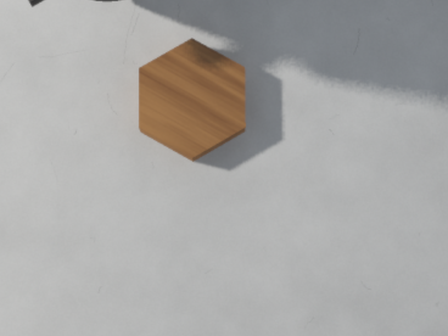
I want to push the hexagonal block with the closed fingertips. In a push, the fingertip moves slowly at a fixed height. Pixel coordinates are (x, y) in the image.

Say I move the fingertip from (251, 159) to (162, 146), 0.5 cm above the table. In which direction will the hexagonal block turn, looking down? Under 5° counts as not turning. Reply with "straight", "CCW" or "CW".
CW
